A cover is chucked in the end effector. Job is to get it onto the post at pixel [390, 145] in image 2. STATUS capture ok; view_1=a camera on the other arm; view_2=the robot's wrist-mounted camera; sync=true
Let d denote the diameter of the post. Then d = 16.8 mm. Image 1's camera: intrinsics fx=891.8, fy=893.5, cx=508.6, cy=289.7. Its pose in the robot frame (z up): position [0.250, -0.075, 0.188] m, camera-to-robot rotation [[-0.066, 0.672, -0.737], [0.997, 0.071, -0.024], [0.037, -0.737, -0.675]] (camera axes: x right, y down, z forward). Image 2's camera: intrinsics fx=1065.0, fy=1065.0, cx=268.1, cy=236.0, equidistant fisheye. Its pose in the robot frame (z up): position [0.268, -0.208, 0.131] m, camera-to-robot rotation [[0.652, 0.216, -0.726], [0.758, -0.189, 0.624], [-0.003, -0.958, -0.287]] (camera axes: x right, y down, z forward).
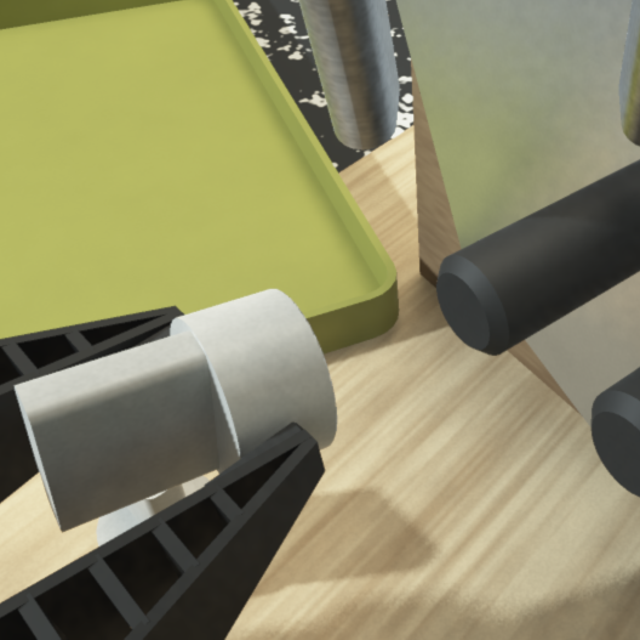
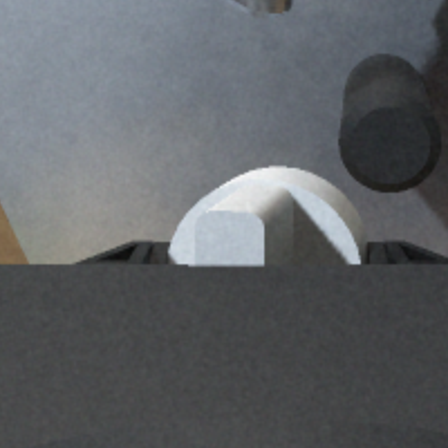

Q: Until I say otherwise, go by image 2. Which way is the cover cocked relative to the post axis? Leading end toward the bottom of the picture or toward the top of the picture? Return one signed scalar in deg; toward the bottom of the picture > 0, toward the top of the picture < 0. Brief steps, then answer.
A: Leading end at [280, 256]
10 mm back along its center line: [269, 270]
If it were straight, that would be at [274, 278]
The difference has a component of 8.1 px toward the top of the picture
At about 6.92 px/mm, that's 8.1 / 6.92 = 1.2 mm
Its back end leans asin(1.2 / 10) = 7° that way, so its leading end points toward the bottom of the picture
=> 7
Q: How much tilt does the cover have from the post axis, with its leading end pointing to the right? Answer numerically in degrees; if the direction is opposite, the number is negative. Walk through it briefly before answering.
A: Leading end at [280, 256]
10 mm back along its center line: [269, 270]
If it were straight, that would be at [274, 278]
The difference has a component of 5.5 px to the left
At about 7.28 px/mm, that's 5.5 / 7.28 = 0.8 mm
Its back end leans asin(0.8 / 10) = 5° that way, so its leading end points to the right
=> 5
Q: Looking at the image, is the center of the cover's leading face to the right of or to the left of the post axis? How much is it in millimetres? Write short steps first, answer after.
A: Leading end at [280, 256], post at [390, 145]
Gap along the axis ≈ 20.0 mm
Pushed straight on, it lands at [289, 219]
Its miss has a component of 99.9 px to the left
Scale that way ≈ 6.17 px/mm
Offset = 99.9 / 6.17 = 16.2 mm
=> left, 16.2 mm
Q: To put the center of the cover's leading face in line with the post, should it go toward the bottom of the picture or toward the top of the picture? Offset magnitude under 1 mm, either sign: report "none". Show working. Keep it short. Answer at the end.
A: Leading end at [280, 256], post at [390, 145]
Gap along the axis ≈ 20.0 mm
Pushed straight on, it lands at [289, 219]
Its miss has a component of 76.1 px toward the bottom of the picture
Scale that way ≈ 6.0 px/mm
Offset = 76.1 / 6.0 = 12.7 mm
=> up
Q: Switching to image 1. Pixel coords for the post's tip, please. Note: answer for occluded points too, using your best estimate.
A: [462, 311]
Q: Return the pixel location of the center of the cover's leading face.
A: [298, 368]
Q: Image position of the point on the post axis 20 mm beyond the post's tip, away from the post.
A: [348, 374]
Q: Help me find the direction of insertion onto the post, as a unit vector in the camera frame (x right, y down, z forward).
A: [0.76, -0.42, 0.50]
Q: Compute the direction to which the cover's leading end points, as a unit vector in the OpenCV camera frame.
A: [0.80, -0.29, 0.53]
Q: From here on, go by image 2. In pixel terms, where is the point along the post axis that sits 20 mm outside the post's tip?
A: [393, 174]
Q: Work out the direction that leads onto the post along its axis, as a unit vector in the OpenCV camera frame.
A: [0.09, -0.29, 0.95]
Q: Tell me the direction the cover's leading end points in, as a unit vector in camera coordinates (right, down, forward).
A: [0.16, -0.17, 0.97]
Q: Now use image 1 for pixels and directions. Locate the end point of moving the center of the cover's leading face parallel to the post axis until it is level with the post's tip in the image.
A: [402, 313]
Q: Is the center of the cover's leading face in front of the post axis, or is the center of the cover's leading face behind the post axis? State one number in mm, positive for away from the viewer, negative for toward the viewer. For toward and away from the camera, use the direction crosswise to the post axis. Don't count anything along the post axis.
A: 20.1
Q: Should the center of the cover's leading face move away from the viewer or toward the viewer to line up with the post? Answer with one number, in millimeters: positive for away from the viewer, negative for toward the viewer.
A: -20.1
